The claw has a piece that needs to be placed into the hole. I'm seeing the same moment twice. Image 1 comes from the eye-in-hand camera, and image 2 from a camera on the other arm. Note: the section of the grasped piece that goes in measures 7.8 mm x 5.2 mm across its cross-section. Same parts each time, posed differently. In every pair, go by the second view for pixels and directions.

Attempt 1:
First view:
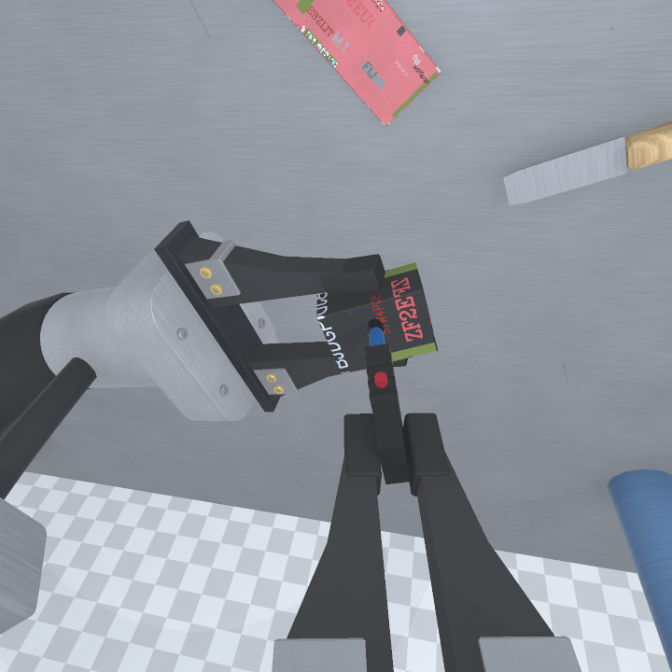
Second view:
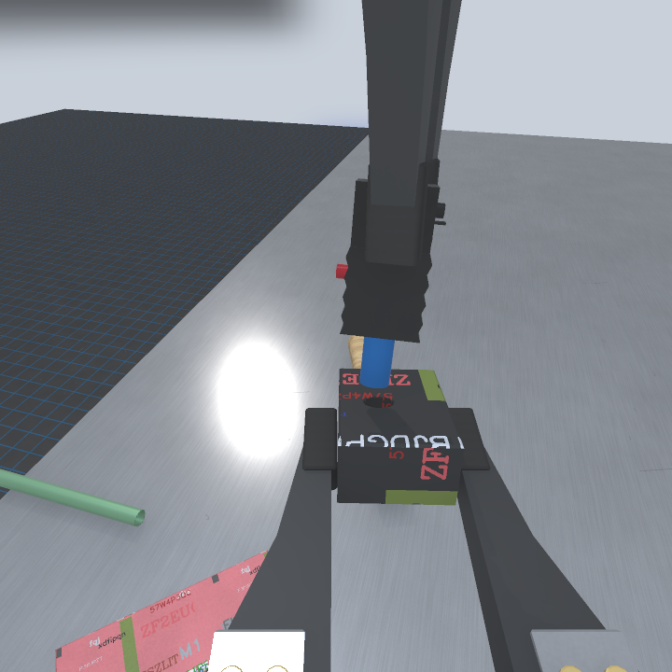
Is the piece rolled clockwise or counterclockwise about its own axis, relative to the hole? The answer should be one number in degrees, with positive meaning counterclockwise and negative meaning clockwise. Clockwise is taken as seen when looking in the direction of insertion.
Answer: -7

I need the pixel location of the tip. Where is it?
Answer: [374, 383]

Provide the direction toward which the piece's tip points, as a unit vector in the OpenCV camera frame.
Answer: [-0.06, 0.91, 0.41]

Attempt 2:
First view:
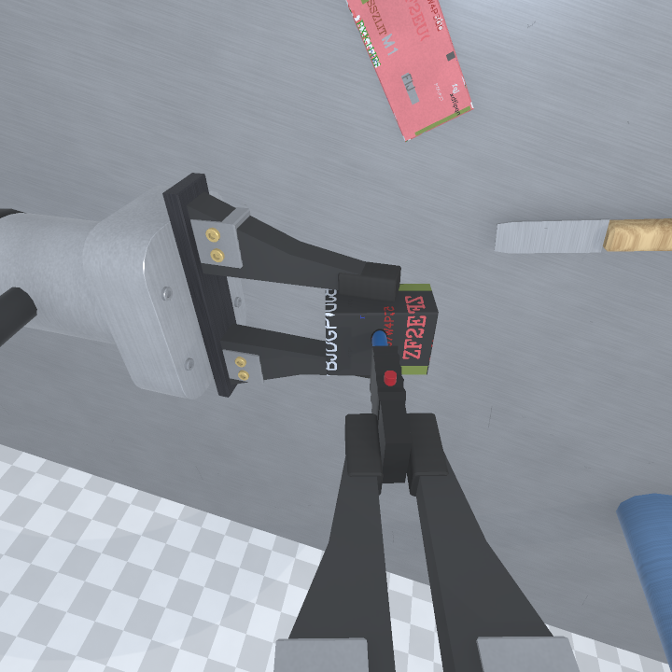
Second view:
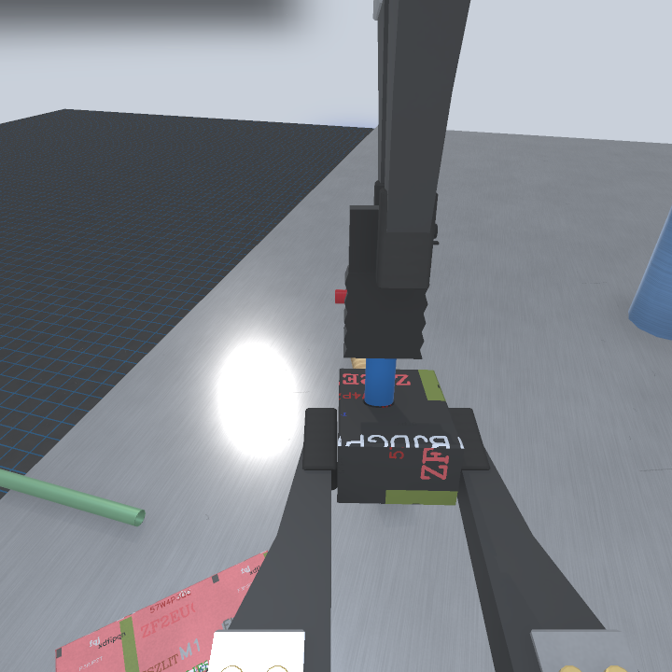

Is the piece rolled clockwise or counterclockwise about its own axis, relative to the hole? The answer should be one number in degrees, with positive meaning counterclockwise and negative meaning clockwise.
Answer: 0

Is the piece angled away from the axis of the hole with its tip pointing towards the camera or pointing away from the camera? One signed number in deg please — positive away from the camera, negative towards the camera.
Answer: 0

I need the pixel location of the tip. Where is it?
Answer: [378, 401]

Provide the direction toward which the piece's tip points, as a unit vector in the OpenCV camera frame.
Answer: [-0.01, 0.91, 0.40]
